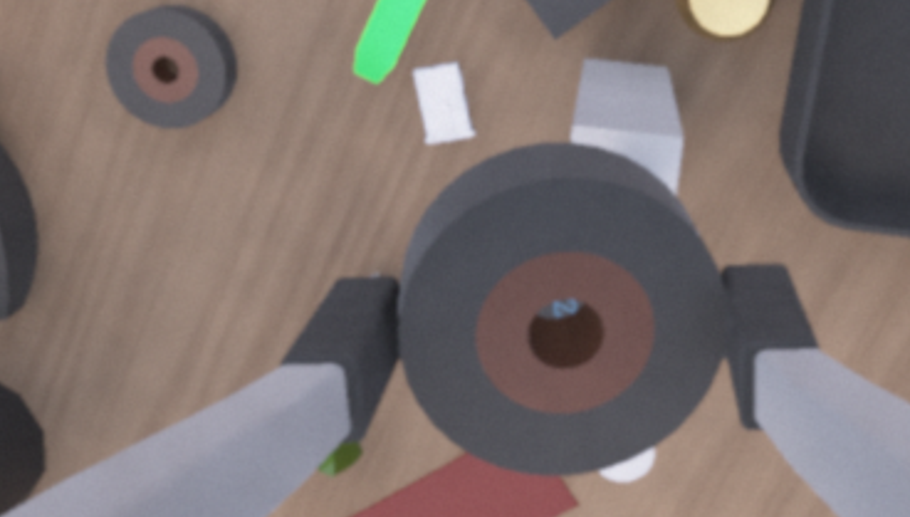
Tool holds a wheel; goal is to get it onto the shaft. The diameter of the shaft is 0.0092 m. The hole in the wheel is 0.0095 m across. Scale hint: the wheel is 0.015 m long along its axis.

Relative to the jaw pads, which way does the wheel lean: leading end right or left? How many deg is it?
Left, 8.1°
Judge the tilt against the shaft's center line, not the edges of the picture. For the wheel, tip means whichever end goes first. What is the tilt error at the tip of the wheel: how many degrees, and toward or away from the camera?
4.0° toward the camera
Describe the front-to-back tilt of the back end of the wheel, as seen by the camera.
Leaning away from the camera
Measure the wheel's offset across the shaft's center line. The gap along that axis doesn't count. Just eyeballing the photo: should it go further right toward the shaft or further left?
It should go further right.
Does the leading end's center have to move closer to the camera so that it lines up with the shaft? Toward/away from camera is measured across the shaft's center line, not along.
No
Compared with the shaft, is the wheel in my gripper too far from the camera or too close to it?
It's too close to the camera.
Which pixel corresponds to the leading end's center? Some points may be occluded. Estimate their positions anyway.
[554, 285]
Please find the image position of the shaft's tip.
[622, 453]
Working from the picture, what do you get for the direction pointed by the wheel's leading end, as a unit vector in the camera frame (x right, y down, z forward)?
[-0.13, -0.39, 0.91]
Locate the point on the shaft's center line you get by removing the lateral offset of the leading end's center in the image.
[622, 467]
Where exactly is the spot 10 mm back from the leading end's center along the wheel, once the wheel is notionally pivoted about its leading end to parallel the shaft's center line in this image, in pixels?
[550, 312]
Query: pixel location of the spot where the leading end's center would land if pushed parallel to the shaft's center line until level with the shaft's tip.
[556, 274]
